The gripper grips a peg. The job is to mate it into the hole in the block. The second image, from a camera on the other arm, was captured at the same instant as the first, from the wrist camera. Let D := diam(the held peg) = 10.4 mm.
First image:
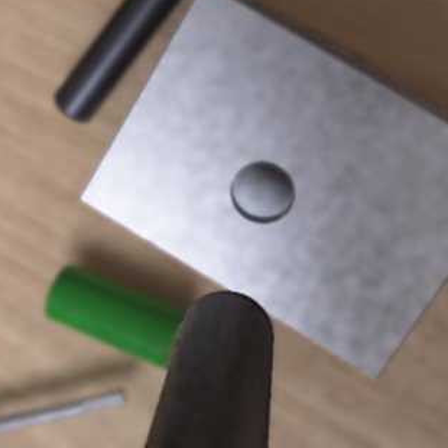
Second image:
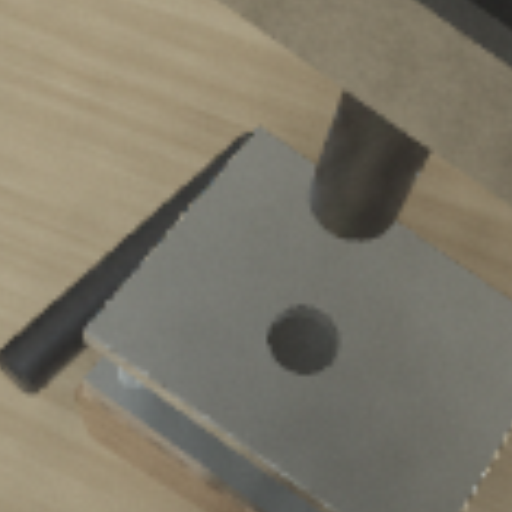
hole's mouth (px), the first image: [262, 192]
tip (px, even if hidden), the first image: [227, 330]
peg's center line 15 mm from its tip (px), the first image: [216, 393]
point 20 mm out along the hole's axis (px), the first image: [256, 226]
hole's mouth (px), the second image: [303, 339]
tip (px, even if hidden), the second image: [353, 202]
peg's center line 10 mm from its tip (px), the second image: [370, 161]
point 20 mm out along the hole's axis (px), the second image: [325, 288]
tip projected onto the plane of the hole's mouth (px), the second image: [290, 356]
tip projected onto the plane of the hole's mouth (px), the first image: [252, 208]
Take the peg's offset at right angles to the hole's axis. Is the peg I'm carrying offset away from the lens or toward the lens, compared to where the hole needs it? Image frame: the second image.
It's offset toward the lens.
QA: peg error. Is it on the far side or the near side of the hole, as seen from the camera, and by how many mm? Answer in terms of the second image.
Near side, 3.2 mm
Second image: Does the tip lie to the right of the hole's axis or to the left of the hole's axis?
left
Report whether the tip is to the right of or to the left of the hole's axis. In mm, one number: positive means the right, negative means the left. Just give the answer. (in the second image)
-0.8
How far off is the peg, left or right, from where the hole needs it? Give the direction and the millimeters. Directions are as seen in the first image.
1.2 mm left
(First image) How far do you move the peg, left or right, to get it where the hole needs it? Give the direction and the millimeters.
1.2 mm right
